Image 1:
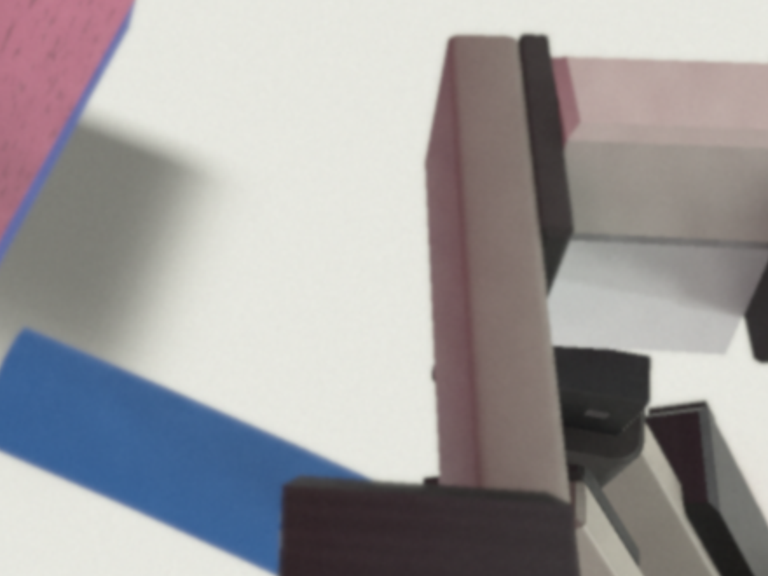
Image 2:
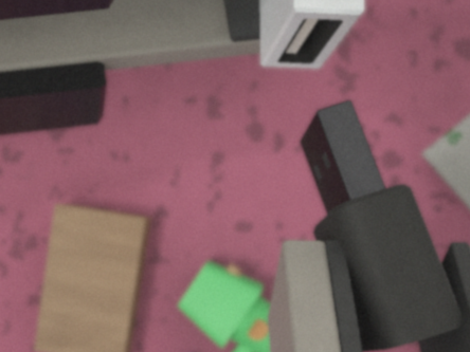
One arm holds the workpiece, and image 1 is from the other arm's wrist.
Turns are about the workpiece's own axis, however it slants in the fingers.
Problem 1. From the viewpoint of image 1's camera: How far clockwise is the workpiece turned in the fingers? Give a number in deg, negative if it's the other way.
0
